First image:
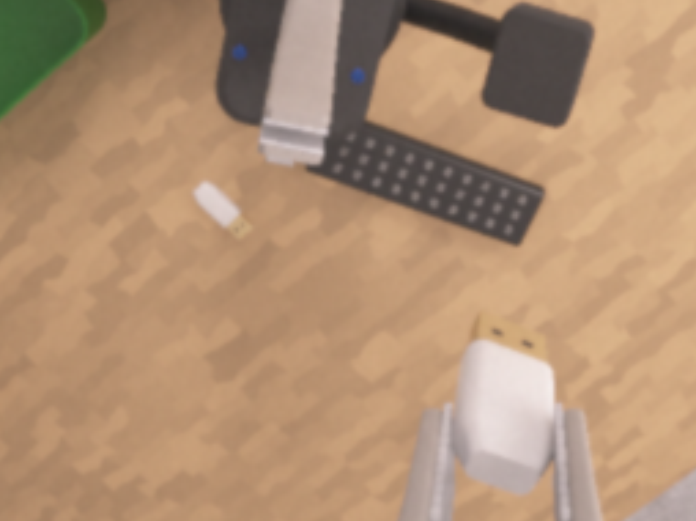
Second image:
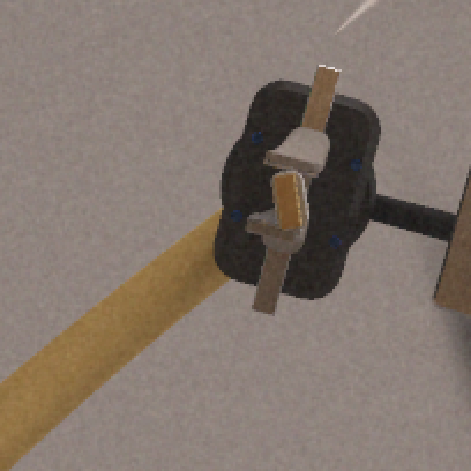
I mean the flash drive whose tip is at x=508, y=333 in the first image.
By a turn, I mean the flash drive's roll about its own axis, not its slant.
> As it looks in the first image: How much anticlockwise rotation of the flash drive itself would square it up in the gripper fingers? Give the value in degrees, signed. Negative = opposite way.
+24

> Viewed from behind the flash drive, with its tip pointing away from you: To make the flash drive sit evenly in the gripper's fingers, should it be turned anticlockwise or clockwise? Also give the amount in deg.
Anticlockwise, 24°

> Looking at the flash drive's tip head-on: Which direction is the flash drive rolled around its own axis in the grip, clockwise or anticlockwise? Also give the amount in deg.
Anticlockwise, 24°

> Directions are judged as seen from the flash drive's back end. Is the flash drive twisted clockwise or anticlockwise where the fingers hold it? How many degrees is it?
Clockwise, 24°
